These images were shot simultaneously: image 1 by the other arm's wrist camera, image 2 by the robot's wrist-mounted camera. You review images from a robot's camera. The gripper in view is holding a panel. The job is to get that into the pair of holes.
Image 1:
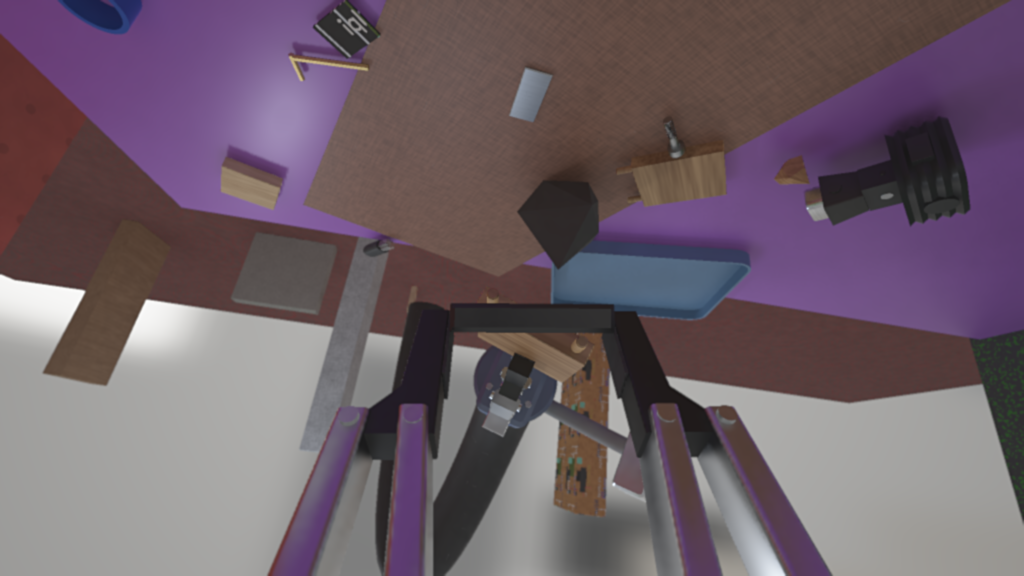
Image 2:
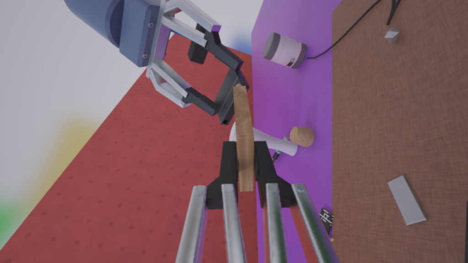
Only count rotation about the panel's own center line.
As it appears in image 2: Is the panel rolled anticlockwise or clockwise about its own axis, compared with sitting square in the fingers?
anticlockwise
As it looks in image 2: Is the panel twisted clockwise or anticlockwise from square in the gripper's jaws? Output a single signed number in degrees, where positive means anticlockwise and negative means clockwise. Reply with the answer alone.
4
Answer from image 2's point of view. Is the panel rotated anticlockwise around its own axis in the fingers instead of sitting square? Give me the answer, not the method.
yes
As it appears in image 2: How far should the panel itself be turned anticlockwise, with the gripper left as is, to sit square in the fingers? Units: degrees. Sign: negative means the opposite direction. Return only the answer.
-4
